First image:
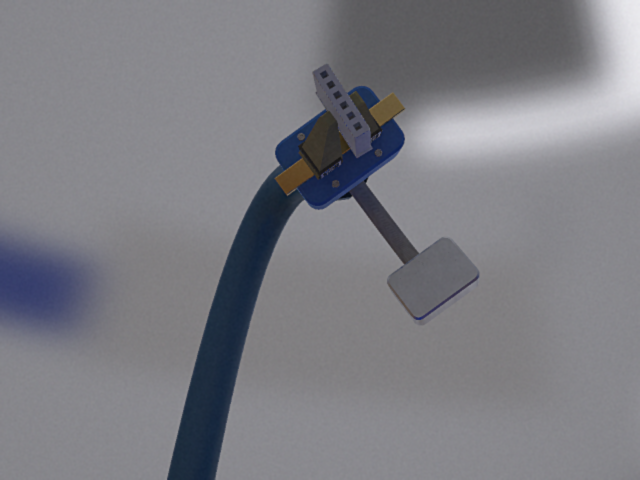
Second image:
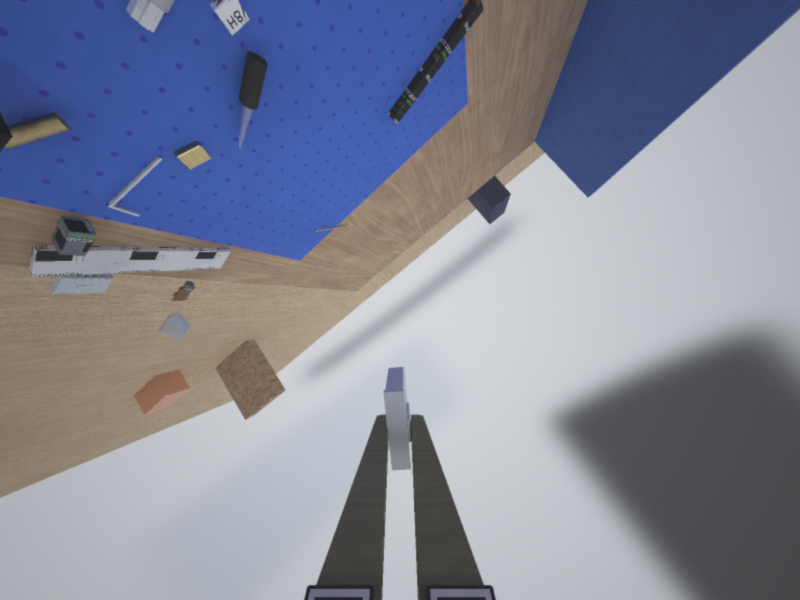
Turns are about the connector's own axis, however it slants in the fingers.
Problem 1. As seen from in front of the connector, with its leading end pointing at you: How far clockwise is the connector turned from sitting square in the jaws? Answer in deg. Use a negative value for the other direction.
+5.0
